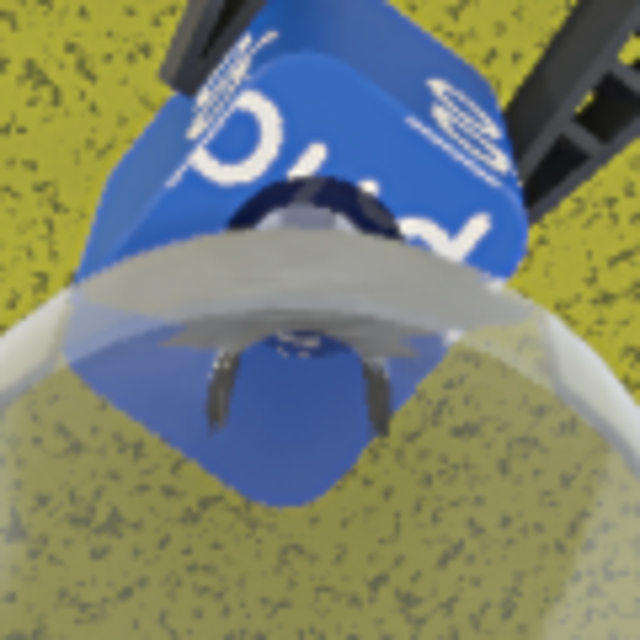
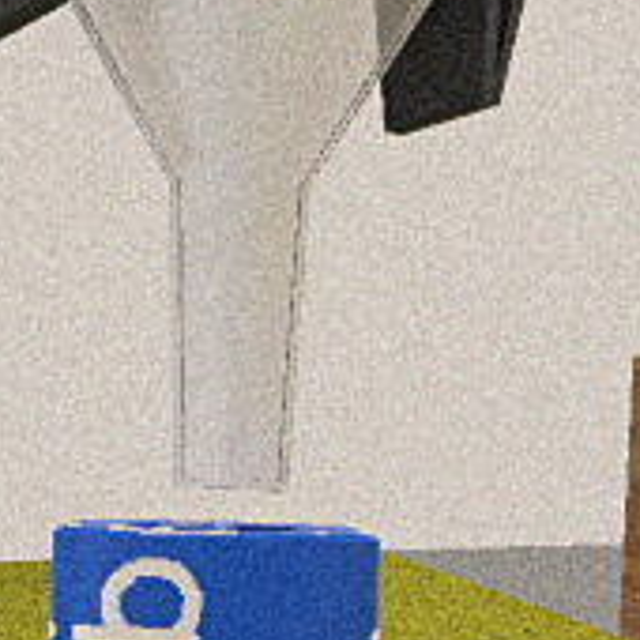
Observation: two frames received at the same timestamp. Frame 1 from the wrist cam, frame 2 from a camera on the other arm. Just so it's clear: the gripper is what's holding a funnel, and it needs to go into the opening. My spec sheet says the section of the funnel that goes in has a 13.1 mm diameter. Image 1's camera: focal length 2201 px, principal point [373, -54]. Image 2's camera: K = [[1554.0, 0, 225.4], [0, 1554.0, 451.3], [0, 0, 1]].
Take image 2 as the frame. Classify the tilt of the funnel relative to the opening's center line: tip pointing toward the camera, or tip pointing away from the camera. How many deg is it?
0 degrees
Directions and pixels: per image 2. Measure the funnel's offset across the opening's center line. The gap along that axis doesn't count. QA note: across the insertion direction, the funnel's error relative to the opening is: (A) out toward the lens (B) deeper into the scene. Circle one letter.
A
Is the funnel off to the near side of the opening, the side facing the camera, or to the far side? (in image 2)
near
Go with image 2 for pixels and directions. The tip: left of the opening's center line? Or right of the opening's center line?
right
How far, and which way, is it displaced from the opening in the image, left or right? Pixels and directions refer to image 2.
1 mm right
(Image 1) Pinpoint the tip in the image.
[304, 265]
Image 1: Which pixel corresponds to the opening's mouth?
[313, 266]
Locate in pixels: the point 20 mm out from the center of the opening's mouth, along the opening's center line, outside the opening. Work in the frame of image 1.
[310, 362]
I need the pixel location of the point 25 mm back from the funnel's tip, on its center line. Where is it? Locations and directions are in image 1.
[300, 389]
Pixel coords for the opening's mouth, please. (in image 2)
[214, 526]
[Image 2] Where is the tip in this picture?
[230, 488]
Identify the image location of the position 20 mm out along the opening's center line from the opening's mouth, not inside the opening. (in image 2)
[220, 311]
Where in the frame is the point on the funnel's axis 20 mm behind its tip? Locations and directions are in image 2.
[237, 272]
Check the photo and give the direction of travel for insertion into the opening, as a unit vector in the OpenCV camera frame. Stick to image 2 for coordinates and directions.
[-0.03, 1.00, -0.02]
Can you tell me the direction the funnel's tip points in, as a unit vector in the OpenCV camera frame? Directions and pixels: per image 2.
[-0.03, 1.00, -0.02]
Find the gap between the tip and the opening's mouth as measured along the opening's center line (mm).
4
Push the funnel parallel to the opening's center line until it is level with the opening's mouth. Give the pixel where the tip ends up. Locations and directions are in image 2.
[229, 527]
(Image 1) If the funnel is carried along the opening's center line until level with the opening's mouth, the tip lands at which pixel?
[305, 250]
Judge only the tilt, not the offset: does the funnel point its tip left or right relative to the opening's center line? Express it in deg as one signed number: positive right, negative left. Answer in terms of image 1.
0
